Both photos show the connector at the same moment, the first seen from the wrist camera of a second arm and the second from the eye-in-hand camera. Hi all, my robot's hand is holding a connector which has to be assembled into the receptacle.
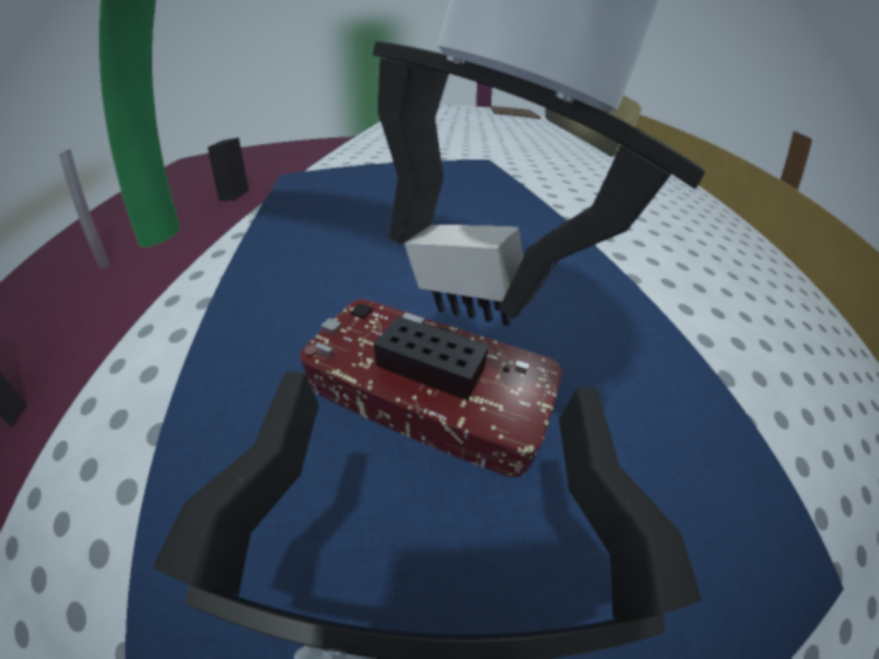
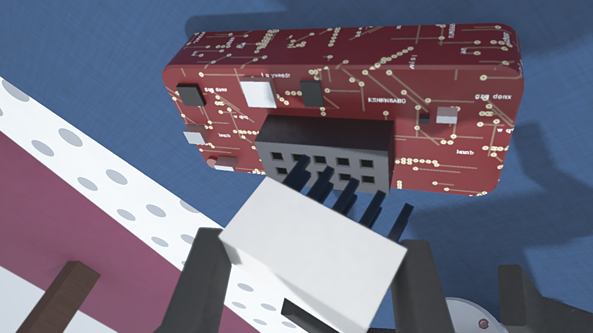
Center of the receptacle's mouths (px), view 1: x=431, y=344
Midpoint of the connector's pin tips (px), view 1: x=477, y=311
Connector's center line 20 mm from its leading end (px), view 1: x=467, y=269
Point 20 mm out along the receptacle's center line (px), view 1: x=431, y=308
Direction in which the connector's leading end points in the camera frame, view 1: [0.27, 0.79, 0.54]
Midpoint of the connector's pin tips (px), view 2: x=354, y=188
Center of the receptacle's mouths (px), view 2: x=321, y=168
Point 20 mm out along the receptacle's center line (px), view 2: x=305, y=214
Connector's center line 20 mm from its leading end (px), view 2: x=319, y=243
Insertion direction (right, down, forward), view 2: [0.29, -0.73, 0.62]
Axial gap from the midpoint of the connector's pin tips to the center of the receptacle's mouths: 16.2 mm
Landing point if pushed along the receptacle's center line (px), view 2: x=364, y=149
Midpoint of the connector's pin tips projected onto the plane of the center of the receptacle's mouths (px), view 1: x=474, y=340
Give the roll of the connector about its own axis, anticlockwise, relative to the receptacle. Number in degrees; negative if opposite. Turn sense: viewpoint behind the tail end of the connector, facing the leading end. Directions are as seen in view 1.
-11
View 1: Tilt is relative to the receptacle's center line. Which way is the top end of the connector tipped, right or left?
It's tipped left.
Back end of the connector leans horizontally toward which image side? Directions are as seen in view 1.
Left
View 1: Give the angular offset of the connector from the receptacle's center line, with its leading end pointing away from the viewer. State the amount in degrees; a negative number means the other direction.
-4
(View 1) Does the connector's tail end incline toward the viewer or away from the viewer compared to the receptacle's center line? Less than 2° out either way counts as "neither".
Away
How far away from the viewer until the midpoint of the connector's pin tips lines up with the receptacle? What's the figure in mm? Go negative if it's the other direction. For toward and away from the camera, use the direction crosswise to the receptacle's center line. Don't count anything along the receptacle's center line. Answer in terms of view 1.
-5.0
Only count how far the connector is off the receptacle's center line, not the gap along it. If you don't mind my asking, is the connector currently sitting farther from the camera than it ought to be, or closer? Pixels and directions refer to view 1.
farther
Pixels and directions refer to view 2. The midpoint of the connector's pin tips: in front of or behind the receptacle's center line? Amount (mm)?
15.4 mm in front
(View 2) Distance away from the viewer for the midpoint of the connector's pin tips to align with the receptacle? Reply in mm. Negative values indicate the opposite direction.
15.4
